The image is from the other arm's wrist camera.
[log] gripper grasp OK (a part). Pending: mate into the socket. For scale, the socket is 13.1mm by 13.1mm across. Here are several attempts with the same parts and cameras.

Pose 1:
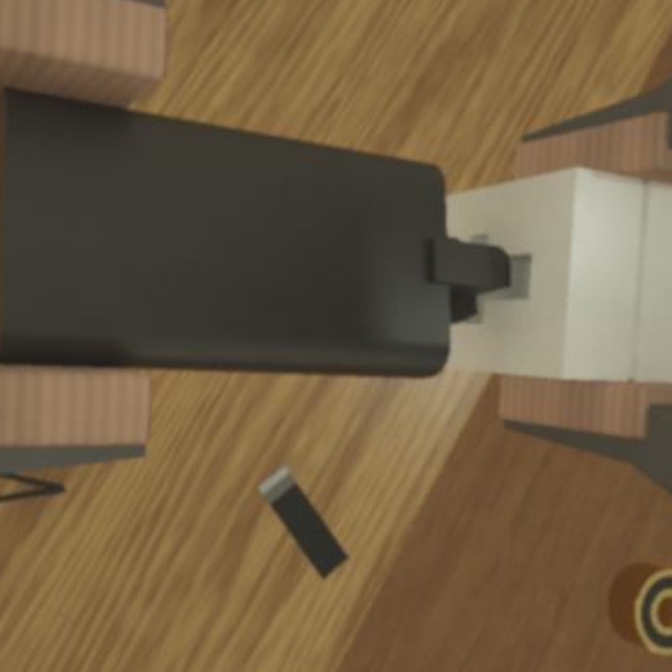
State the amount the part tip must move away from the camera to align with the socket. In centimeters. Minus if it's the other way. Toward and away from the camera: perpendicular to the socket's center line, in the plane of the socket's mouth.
-0.02
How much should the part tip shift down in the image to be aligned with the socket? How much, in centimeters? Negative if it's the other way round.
-0.01
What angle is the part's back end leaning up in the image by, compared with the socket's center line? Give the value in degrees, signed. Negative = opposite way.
0
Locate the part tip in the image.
x=486, y=278

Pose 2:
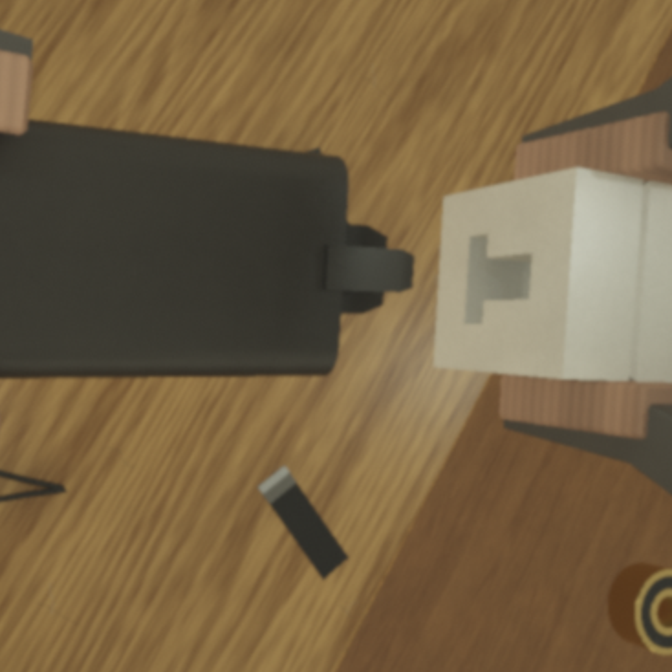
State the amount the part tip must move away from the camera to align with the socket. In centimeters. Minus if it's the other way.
-0.46
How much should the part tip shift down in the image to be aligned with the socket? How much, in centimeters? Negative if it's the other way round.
-0.04
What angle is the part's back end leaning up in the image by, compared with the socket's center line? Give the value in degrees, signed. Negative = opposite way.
-2
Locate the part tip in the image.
x=394, y=271

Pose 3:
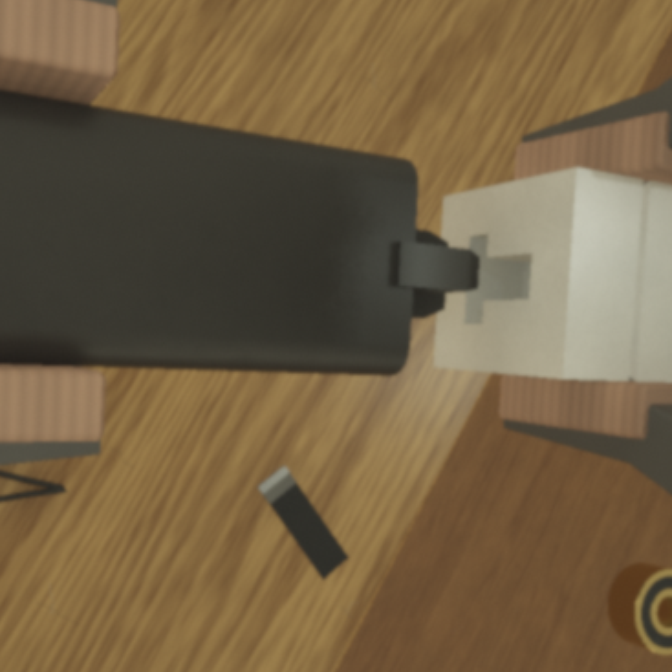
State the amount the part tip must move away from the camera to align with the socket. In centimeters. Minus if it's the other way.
-0.20
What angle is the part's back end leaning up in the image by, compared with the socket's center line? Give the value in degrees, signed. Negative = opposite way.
0
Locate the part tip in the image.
x=456, y=275

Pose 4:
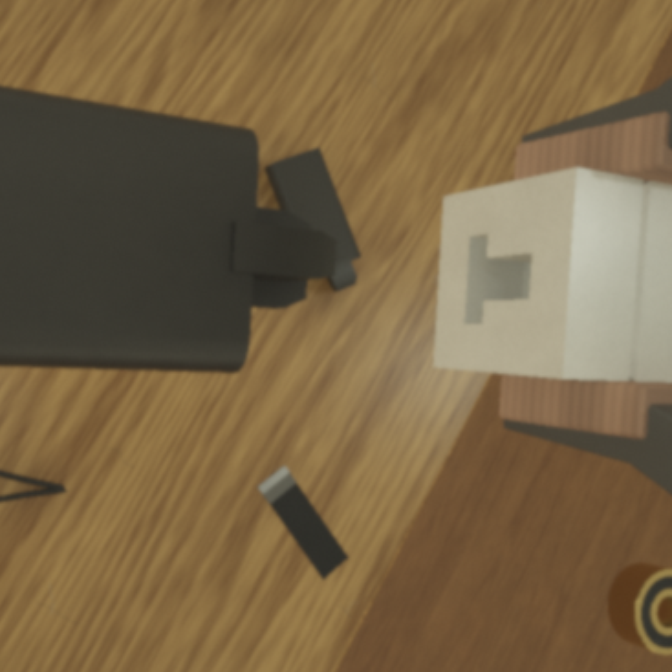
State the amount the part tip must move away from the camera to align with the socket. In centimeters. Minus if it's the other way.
0.00
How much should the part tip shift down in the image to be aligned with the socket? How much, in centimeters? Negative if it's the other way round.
0.00
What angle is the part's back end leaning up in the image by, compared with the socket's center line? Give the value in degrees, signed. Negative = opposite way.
0
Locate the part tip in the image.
x=316, y=260

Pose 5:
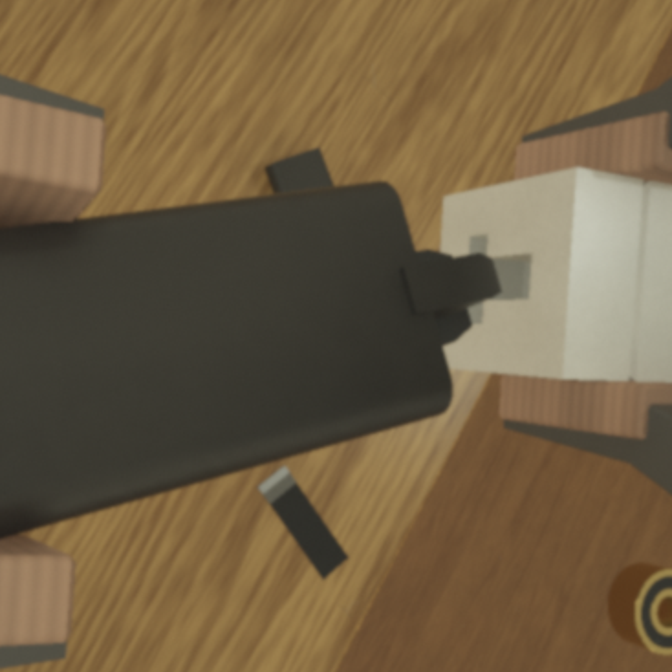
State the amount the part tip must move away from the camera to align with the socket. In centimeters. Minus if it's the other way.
0.88
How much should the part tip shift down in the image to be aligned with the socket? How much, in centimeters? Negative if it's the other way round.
-0.13
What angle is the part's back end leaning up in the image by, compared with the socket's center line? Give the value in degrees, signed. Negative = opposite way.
-13
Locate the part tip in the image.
x=472, y=285

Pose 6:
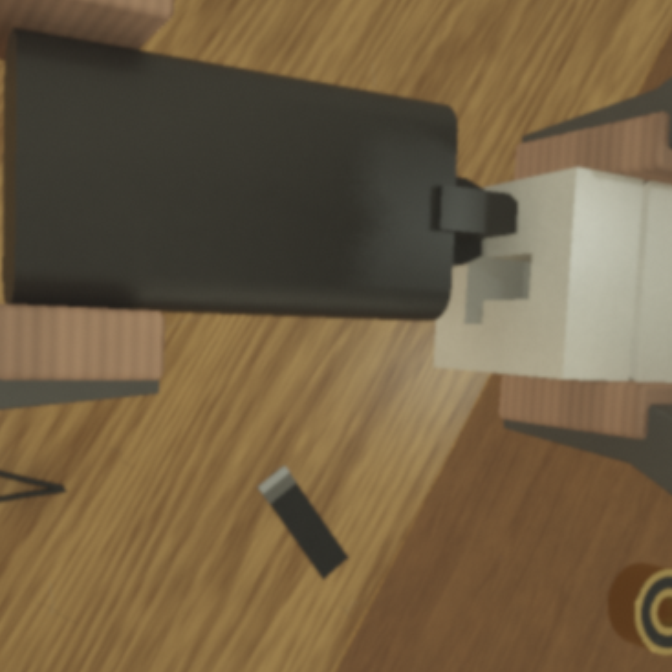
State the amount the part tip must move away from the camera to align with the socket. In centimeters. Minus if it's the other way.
-0.20
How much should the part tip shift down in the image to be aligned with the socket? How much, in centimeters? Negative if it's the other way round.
0.79
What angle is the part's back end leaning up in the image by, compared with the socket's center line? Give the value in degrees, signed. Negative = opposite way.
-1
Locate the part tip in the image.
x=493, y=221

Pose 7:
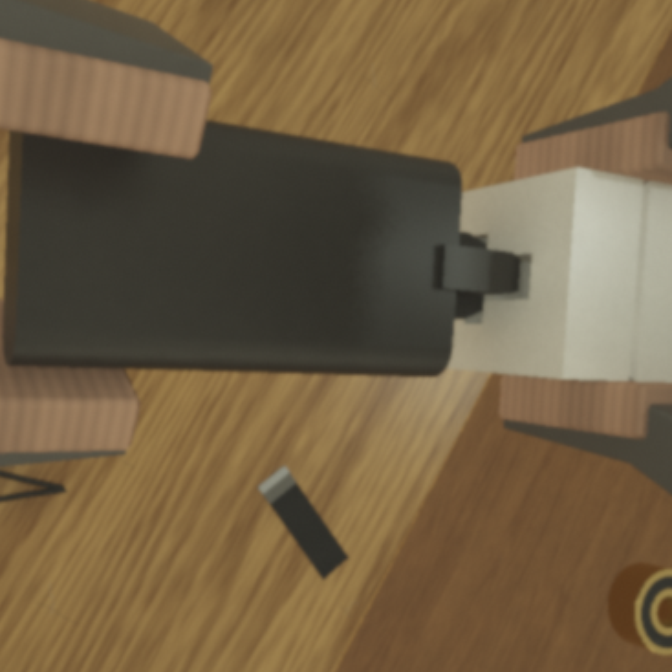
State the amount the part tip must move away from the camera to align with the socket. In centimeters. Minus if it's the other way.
-0.02
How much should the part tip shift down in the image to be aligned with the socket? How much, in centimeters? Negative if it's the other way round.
0.02
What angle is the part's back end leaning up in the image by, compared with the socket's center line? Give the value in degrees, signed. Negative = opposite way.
0
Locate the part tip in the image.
x=495, y=276

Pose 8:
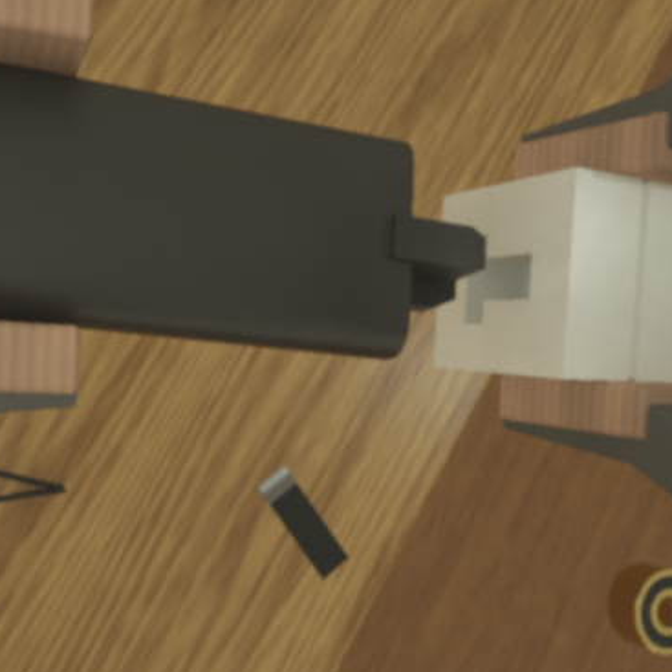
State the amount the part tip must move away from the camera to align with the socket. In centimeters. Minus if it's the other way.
0.12
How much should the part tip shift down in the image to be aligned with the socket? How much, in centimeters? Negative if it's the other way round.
0.18
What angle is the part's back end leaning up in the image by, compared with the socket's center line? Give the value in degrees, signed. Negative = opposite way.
2
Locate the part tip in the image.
x=465, y=261
